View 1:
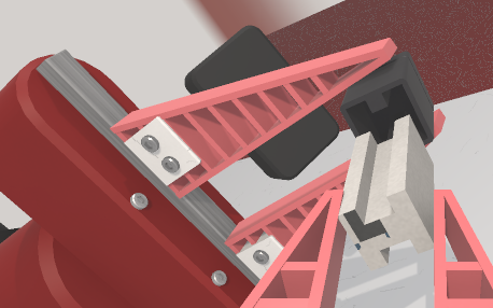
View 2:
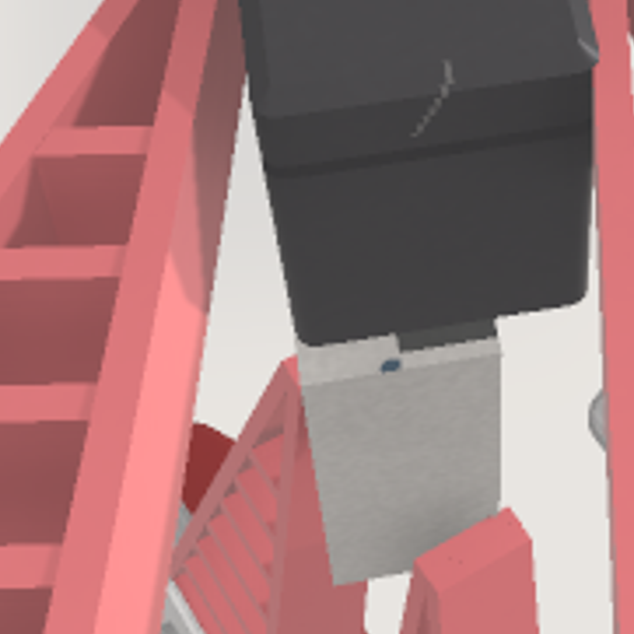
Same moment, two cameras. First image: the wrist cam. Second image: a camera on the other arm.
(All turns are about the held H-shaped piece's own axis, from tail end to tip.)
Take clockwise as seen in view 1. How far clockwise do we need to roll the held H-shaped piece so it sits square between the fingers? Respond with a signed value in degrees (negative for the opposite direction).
+24
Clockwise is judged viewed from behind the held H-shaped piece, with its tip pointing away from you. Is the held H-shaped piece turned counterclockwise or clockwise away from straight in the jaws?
counterclockwise
